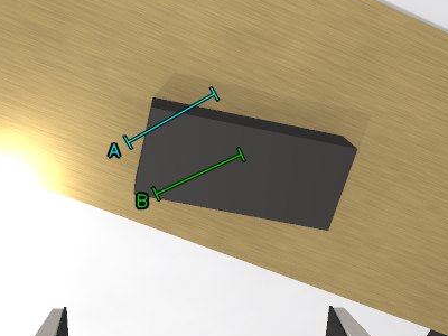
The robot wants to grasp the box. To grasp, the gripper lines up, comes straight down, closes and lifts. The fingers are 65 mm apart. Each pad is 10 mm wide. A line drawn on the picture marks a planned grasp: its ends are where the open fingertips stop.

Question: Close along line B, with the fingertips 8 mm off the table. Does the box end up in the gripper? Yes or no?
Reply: No
